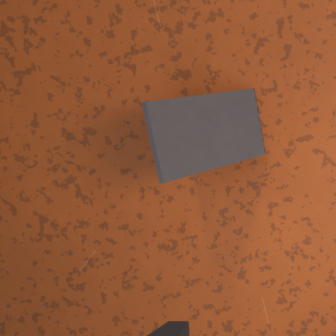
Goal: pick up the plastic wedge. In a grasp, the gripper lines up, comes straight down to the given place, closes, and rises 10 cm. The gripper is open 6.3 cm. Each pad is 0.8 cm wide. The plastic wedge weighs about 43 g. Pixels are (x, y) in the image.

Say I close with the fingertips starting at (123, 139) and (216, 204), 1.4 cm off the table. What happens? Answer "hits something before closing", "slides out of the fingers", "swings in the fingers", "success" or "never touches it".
slides out of the fingers
